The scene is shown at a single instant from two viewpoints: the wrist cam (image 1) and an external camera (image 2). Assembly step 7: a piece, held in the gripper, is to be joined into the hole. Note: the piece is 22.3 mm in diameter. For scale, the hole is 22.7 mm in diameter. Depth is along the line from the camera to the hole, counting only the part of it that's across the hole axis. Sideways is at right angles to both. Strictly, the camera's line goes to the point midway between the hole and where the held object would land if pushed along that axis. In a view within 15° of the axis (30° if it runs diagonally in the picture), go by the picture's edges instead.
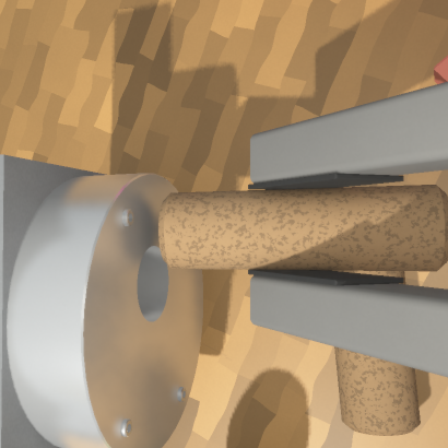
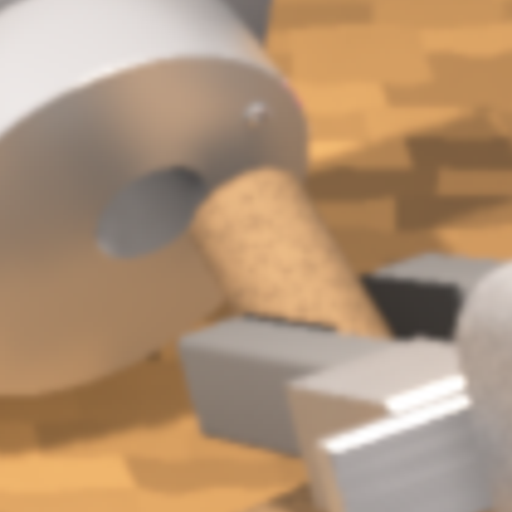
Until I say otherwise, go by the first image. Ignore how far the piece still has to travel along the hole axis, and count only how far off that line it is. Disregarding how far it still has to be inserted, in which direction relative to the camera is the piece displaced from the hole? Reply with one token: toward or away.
toward
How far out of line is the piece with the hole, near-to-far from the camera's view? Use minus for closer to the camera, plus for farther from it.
-1 mm
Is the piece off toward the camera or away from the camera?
toward the camera
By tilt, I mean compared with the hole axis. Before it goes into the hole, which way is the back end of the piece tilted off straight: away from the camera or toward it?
The back end is tilted 11° away from the camera.
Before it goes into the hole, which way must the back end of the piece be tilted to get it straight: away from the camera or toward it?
The back end must be tilted 11° toward the camera.
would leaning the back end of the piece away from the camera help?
no
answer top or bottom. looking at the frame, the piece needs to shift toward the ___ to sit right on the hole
bottom
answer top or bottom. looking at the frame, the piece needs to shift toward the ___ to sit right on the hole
bottom
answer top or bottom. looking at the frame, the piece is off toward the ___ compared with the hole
top
